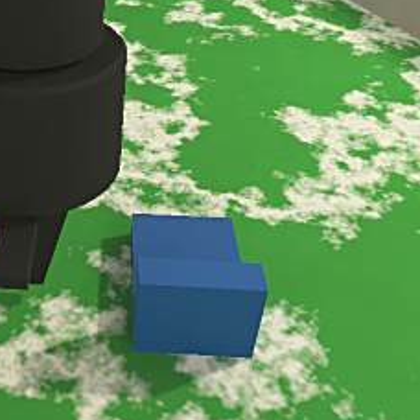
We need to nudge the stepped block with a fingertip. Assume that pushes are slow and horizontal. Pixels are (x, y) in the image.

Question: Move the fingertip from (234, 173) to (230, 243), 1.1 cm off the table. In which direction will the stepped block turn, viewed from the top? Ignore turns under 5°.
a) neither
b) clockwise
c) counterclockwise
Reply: b
